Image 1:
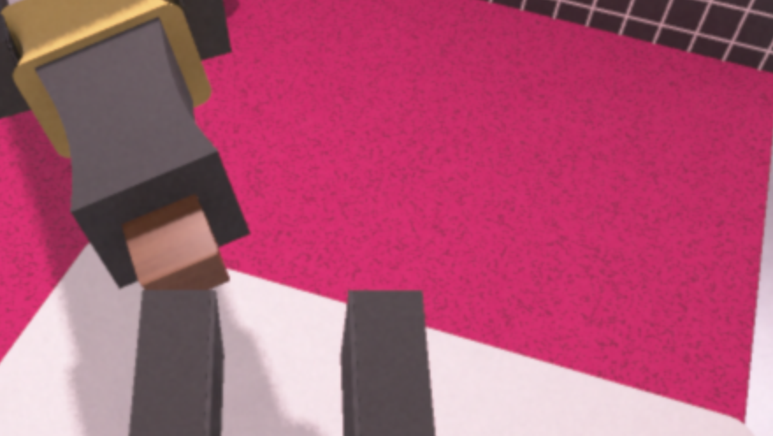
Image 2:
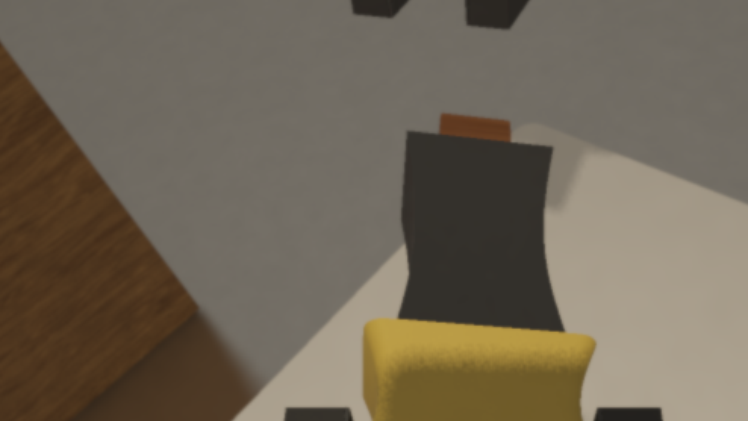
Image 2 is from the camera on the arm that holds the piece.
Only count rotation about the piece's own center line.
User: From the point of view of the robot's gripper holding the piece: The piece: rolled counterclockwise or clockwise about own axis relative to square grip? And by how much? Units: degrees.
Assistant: clockwise, 8°
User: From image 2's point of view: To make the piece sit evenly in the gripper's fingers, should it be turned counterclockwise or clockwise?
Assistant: counterclockwise
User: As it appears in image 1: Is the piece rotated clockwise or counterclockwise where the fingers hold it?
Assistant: counterclockwise
